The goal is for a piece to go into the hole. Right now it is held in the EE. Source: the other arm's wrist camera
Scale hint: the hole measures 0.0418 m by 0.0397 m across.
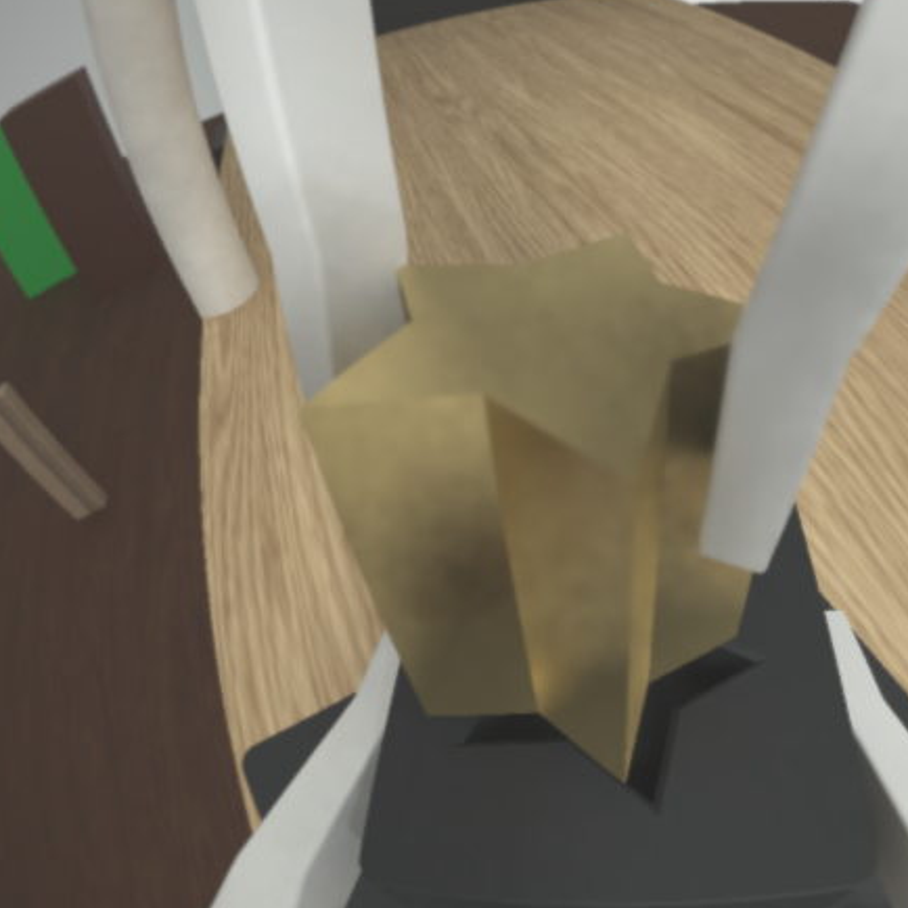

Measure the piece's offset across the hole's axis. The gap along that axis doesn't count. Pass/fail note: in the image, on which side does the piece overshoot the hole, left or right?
Left
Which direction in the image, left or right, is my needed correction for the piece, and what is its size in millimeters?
Right, 3 mm
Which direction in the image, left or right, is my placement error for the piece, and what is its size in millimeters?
Left, 3 mm
